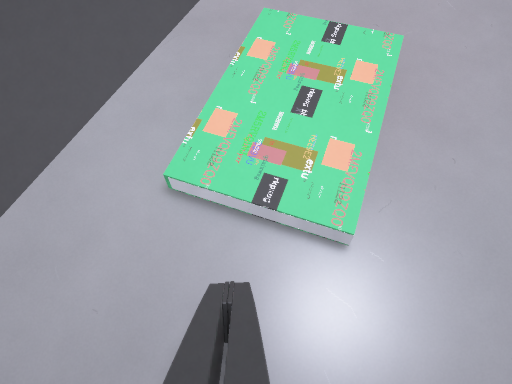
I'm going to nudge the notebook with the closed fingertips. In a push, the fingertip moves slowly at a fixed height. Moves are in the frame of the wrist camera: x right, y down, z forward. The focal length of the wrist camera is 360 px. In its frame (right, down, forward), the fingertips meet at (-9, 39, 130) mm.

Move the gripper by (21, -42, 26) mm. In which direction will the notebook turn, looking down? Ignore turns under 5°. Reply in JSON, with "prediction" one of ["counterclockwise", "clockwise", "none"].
{"prediction": "none"}

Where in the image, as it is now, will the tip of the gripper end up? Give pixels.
(284, 183)
